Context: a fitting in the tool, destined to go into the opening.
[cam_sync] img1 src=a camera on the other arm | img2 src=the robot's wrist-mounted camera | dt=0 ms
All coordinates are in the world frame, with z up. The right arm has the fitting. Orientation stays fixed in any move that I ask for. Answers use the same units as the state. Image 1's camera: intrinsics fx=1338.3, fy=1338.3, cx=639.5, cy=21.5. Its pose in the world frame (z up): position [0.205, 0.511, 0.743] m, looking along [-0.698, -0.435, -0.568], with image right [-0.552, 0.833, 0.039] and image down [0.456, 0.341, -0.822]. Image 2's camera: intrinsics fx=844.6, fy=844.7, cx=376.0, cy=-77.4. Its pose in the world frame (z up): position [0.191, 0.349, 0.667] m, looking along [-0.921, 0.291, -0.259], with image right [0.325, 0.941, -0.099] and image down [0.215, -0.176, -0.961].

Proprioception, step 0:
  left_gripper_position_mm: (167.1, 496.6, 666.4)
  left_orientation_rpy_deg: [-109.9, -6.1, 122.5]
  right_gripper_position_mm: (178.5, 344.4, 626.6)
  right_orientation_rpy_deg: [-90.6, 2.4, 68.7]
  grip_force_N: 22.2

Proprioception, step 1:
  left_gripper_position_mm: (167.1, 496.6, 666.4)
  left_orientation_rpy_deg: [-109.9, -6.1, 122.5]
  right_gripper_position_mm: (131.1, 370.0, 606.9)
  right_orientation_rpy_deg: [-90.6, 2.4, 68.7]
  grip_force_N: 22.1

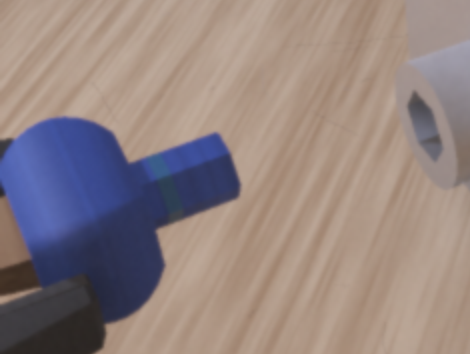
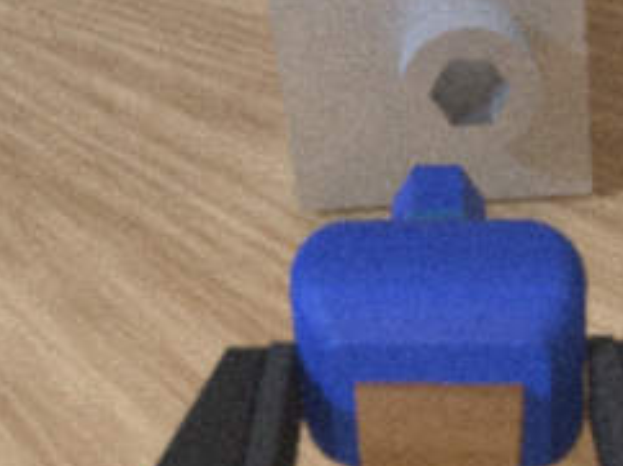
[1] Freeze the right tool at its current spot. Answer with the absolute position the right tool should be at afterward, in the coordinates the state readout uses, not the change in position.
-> (131.1, 370.0, 606.9)

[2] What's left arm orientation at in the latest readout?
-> [-109.9, -6.1, 122.5]

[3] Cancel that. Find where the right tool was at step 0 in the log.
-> (178.5, 344.4, 626.6)

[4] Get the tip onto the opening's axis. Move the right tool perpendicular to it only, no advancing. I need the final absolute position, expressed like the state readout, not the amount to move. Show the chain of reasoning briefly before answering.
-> Now at (131.1, 370.0, 606.9)
Move by (2.0, 5.0, -1.9)
x: 131.1 + 2.0 = 133.1
y: 370.0 + 5.0 = 375.0
z: 606.9 - 1.9 = 605.0
=> (133.1, 375.0, 605.0)
